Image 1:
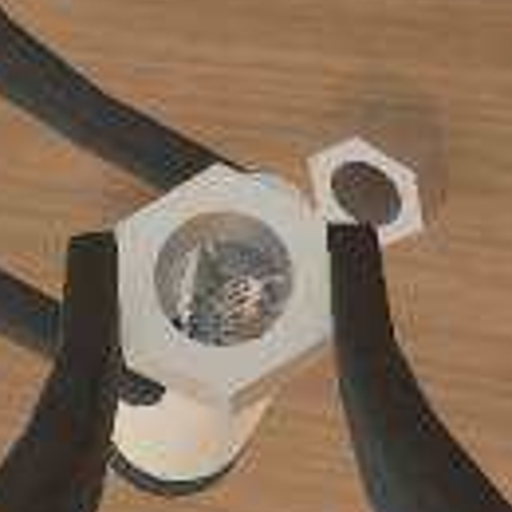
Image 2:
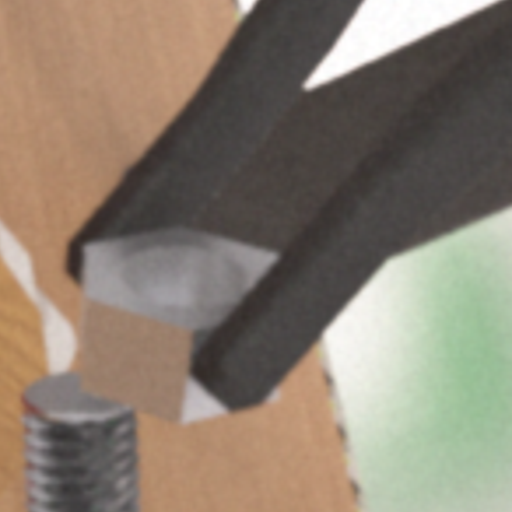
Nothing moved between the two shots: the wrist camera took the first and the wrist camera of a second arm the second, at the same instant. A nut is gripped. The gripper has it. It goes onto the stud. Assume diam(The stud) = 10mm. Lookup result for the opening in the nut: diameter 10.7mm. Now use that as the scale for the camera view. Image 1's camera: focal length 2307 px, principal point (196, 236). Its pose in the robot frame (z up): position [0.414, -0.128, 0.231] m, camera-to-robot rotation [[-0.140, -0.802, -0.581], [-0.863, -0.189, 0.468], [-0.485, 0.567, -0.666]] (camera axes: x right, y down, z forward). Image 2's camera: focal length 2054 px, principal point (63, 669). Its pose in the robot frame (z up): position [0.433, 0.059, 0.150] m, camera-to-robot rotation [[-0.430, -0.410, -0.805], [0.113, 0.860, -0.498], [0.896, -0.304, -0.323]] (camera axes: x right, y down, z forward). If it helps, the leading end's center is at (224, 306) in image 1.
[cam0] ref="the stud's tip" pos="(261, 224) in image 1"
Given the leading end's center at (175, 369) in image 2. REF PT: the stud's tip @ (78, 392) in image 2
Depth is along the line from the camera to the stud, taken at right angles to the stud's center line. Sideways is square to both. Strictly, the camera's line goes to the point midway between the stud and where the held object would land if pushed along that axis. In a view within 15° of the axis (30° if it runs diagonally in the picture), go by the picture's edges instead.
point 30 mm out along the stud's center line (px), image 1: (325, 85)

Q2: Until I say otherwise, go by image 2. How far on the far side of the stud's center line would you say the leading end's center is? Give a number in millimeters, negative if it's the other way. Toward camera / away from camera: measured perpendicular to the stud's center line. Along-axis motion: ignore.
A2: 1

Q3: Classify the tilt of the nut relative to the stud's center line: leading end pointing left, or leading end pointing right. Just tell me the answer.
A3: left

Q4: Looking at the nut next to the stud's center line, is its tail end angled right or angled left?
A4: right
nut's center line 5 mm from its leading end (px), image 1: (224, 289)

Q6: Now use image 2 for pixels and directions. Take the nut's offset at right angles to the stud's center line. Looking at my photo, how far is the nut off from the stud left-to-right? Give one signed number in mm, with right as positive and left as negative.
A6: +8 mm
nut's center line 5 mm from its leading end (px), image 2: (181, 315)
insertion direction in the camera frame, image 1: [-0.12, 0.31, 0.94]

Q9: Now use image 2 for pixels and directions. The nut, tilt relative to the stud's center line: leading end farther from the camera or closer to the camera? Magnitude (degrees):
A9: farther, 6.1°
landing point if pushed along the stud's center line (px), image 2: (176, 385)
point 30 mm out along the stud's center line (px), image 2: (64, 22)
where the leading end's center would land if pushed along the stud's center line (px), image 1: (222, 311)
